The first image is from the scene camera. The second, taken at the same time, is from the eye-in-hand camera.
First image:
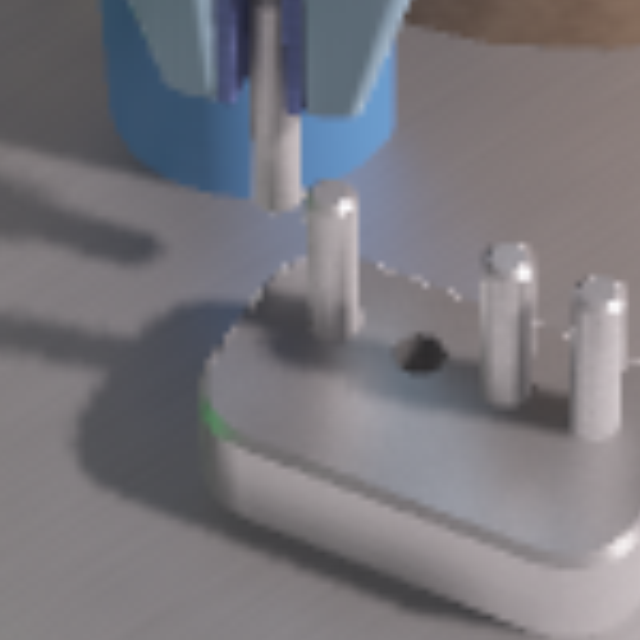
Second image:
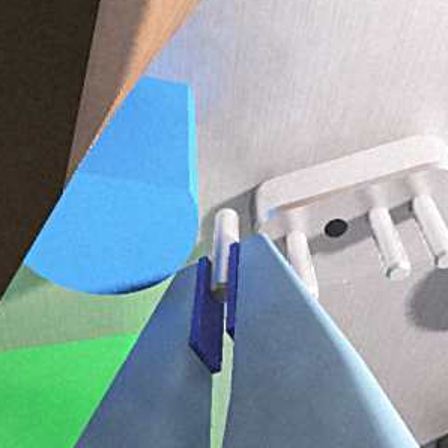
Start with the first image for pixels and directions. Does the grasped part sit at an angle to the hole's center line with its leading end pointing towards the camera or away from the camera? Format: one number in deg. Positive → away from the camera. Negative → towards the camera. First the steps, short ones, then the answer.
If it were straight, the grasped part would be seen about 43° from end-on
It's seen about 50° from end-on
Its tail end leans 50 - 43 = 7° away from the camera, so its leading end points towards the camera
Answer: -7
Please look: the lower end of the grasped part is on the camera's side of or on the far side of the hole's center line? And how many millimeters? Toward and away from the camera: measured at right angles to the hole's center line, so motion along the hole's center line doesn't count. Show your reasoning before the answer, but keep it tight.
The first image: leading end at (277, 202), hole at (419, 354)
The second image: leading end at (227, 217), hole at (335, 228)
Let g be the gap along the axis, d the offset away from the first image's camera, and s the offset to the right in the first image
s ≈ -14.5 mm
In the first image it looks 16.4 mm out along the axis: 0.65 g + 0.76 d + 0.02 s = 16.4
In the second image it looks -9.8 mm out along the axis: 0.64 g - 0.69 d - 0.34 s = -9.8
Solving: g = 0.3 mm, d = 21.7 mm
Answer: far side, 21.7 mm
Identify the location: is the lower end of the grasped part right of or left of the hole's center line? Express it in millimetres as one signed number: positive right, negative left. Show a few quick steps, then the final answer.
Leading end at (277, 202), hole at (419, 354)
Gap along the axis ≈ 0.4 mm
Pushed straight in, it lands at (277, 204)
Its miss has a component of 137.7 px left
Scale that way ≈ 9.51 px/mm
Offset = 137.7 / 9.51 = 14.5 mm
Answer: -14.5
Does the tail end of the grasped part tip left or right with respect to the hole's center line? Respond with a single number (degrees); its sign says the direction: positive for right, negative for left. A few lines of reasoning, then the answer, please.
Leading end at (277, 202)
20 mm back along its center line: (274, 53)
If it were straight, that would be at (271, 69)
The difference has a component of 2.6 px right
At about 9.69 px/mm, that's 2.6 / 9.69 = 0.3 mm
Its tail end leans asin(0.3 / 20) = 1° that way, so its leading end points left
Answer: 1
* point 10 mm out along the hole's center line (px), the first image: (419, 289)
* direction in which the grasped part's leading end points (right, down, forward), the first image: [0.01, 0.73, 0.69]
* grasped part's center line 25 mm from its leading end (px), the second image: (223, 284)
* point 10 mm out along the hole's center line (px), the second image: (343, 256)
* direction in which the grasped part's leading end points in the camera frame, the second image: [0.02, -0.65, 0.76]
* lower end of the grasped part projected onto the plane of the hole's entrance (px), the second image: (226, 216)
